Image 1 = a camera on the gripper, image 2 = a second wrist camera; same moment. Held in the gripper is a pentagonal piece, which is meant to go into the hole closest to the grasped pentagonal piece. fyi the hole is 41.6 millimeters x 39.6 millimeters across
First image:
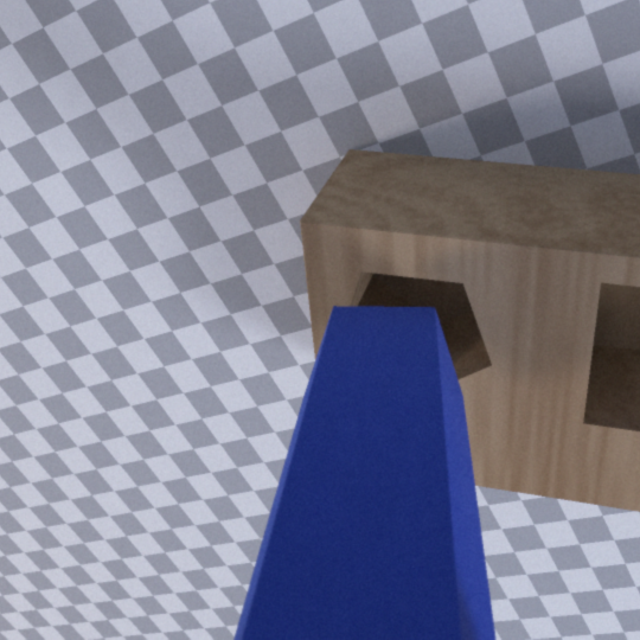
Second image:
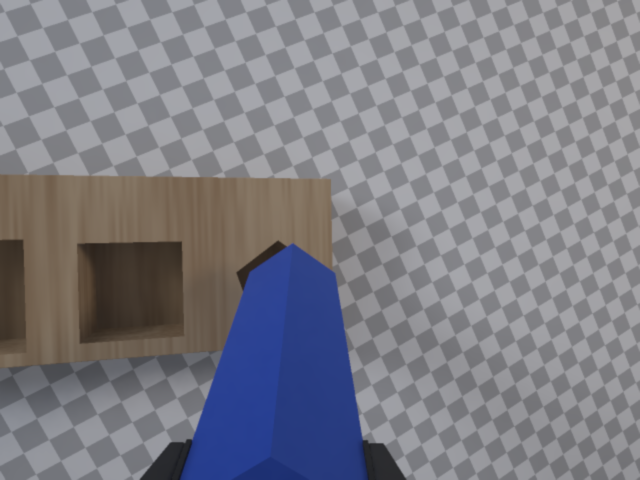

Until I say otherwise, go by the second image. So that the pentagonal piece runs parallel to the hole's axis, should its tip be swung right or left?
left
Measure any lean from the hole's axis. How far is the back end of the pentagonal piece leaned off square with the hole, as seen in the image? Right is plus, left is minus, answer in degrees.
-13°
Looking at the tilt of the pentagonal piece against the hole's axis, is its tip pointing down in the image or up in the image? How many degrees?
up, 17 degrees
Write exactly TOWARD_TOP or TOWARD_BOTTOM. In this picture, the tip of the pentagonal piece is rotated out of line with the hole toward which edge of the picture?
TOWARD_TOP
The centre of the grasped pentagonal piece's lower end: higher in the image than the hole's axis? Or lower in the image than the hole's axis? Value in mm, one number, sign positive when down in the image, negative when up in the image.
-1
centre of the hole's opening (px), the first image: (413, 334)
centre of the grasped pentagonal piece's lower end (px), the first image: (383, 371)
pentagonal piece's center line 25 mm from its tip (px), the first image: (380, 416)
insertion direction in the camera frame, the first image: [0.22, -0.55, 0.81]
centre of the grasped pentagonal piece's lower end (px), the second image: (292, 285)
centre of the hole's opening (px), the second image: (279, 284)
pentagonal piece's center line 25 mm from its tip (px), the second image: (290, 309)
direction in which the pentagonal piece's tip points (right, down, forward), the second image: [-0.02, -0.30, 0.95]
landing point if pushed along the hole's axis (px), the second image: (286, 282)
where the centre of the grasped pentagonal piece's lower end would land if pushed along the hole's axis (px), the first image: (398, 335)
